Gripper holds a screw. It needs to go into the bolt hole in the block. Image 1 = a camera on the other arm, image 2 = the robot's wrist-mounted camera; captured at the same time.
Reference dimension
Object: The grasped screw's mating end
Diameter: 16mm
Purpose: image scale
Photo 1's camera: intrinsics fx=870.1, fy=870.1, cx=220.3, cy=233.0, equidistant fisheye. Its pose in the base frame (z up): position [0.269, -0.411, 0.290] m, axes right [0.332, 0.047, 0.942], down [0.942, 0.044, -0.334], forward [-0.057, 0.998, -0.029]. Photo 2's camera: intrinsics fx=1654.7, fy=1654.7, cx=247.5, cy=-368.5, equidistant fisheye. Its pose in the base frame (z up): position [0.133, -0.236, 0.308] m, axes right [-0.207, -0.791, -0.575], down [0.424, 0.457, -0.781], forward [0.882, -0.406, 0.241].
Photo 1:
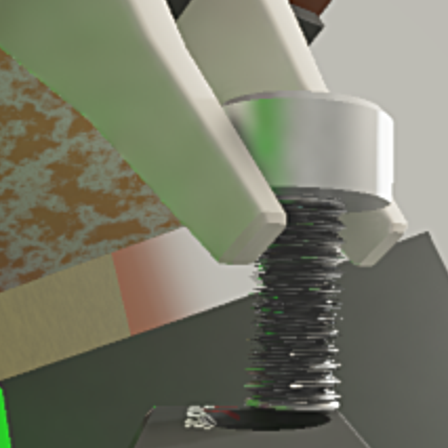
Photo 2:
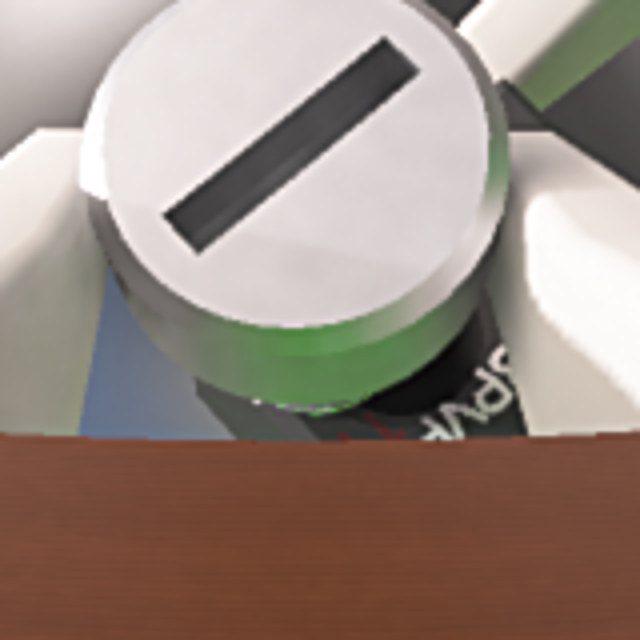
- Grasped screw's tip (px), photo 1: x=291, y=407
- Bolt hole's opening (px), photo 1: x=265, y=419
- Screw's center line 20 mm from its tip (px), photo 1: x=296, y=285
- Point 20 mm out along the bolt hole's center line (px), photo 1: x=265, y=290
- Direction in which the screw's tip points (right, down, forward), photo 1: [-0.04, 0.99, -0.10]
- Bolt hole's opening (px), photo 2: x=402, y=331
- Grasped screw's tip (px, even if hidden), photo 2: x=317, y=339
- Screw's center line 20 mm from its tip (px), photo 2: x=309, y=275
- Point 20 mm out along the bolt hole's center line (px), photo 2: x=422, y=263
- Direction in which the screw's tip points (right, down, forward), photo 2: [0.07, 0.65, 0.75]
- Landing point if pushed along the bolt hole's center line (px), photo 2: x=317, y=341
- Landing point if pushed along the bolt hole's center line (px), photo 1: x=291, y=411

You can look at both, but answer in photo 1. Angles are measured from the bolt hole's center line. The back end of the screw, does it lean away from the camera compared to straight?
Yes

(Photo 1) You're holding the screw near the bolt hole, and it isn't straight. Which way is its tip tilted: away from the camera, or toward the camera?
toward

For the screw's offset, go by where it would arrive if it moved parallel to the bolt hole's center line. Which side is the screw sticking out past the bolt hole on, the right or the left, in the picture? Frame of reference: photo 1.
right

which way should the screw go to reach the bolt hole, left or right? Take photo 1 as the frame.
left

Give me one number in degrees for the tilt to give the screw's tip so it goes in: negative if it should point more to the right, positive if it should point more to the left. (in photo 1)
-2°

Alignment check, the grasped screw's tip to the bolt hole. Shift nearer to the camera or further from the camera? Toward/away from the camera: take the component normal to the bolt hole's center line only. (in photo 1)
Nearer

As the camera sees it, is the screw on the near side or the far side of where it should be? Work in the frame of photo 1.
the far side

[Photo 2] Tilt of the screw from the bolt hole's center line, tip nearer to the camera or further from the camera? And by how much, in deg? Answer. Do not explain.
Further, 1 deg
